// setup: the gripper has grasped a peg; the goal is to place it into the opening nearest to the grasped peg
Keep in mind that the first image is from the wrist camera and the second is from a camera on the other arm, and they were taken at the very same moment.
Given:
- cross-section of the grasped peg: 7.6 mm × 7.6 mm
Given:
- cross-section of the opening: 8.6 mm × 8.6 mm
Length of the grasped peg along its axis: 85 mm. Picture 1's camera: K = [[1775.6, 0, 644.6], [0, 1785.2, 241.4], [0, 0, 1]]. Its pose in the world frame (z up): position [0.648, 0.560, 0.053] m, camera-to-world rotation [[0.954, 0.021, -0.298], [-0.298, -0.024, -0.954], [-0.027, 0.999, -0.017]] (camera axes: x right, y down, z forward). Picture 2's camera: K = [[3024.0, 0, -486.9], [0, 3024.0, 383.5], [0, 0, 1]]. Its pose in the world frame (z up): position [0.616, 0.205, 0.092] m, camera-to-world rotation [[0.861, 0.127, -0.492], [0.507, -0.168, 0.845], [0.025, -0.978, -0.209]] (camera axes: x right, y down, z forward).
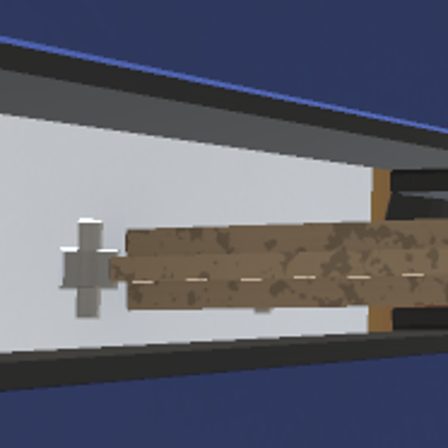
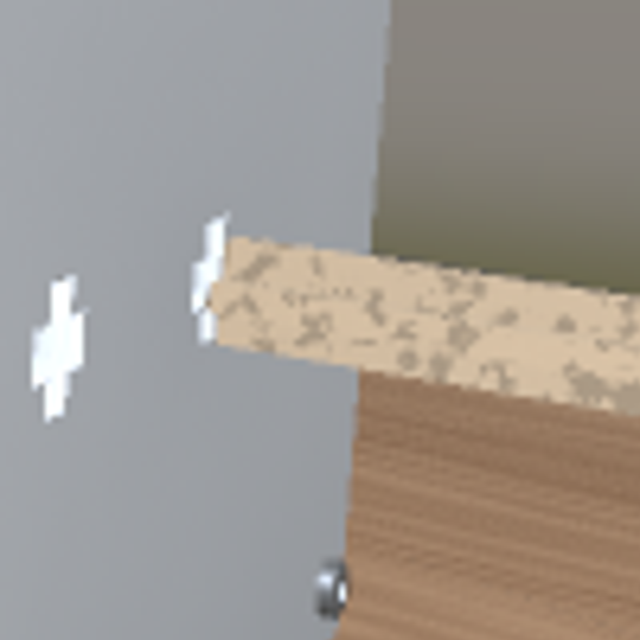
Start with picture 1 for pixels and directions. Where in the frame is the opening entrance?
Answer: [89, 268]
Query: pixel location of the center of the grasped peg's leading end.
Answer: [130, 270]
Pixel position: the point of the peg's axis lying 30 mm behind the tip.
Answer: [423, 262]
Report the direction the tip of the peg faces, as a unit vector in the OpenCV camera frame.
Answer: [-0.95, 0.03, 0.30]
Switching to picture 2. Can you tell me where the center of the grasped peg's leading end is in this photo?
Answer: [221, 289]
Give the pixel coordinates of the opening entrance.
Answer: [213, 279]
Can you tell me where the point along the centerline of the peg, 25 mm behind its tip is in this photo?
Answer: [579, 347]
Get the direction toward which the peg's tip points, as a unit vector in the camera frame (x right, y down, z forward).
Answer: [-0.86, -0.17, 0.48]
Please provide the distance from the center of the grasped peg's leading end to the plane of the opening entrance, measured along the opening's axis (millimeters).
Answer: 1.8 mm
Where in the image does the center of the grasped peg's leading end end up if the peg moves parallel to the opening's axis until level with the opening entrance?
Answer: [196, 286]
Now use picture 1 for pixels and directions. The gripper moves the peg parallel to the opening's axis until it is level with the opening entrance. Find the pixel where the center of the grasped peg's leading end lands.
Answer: [113, 269]
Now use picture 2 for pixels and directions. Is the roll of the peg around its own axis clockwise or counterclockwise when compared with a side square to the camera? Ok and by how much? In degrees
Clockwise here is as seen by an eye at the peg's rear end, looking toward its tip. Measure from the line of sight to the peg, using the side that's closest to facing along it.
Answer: Unclear from this view: probably between 4° clockwise and 25° counterclockwise. A closer look or another angle would help.
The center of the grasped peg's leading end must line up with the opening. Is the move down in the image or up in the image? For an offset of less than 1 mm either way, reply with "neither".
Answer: neither
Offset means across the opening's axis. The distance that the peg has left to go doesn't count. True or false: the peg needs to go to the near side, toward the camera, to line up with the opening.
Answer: False
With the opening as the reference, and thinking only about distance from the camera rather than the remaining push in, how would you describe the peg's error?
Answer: Closer to the camera than the target
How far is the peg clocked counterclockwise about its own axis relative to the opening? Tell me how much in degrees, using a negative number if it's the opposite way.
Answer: 0
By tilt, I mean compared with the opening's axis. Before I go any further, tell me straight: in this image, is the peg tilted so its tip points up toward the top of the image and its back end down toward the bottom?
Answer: Yes
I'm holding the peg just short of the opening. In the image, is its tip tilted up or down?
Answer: Up
